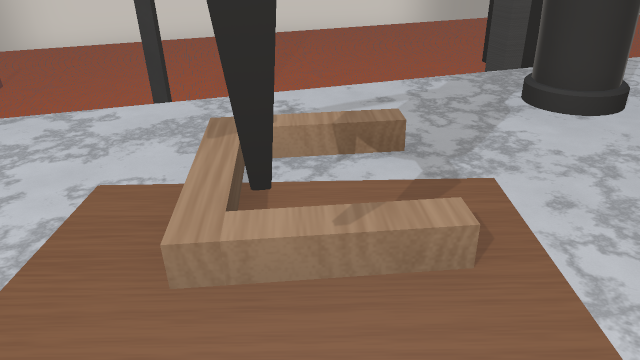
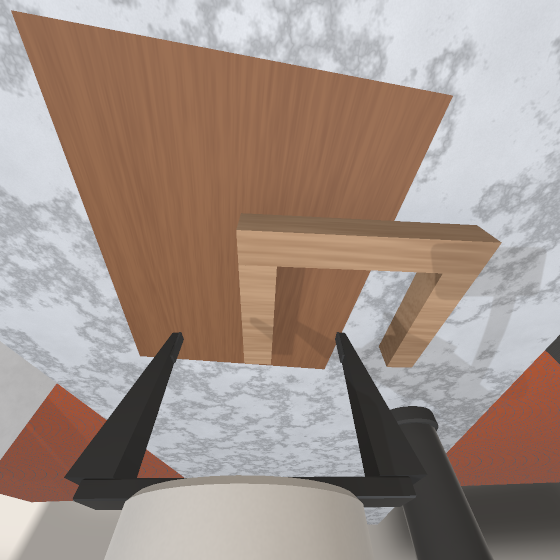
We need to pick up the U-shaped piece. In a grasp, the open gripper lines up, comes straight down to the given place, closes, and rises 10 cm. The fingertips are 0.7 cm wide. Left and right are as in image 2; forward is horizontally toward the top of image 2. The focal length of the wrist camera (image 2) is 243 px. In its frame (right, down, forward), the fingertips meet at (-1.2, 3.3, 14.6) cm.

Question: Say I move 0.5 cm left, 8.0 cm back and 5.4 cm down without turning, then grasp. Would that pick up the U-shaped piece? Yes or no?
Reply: Yes

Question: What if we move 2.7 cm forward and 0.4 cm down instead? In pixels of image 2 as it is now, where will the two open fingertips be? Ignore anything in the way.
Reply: (172, 297) and (341, 297)

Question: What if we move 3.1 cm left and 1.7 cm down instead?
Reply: (142, 315) and (283, 315)

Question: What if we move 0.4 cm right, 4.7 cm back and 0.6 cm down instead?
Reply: (206, 369) and (330, 368)
